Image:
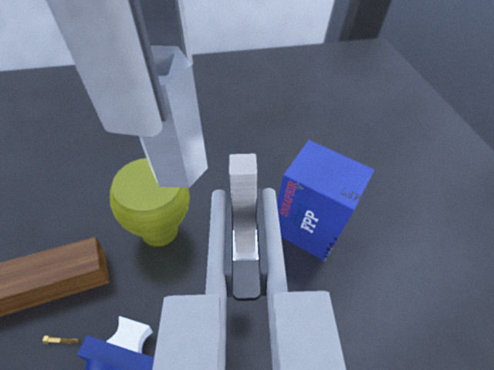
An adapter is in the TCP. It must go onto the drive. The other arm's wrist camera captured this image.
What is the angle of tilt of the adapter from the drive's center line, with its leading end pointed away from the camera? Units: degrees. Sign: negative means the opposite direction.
0

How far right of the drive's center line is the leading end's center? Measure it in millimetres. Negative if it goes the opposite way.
-22

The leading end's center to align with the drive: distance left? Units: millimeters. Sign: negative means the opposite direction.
-22
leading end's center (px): (178, 167)
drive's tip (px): (242, 164)
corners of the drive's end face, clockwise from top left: (229, 154), (255, 153), (257, 174), (229, 174)
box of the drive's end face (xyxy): [229, 153, 257, 174]
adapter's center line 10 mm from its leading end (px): (173, 147)
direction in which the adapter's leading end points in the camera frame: [0.01, 0.62, 0.79]
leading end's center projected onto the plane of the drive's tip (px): (179, 170)
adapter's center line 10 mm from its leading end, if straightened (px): (173, 147)
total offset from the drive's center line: 22 mm
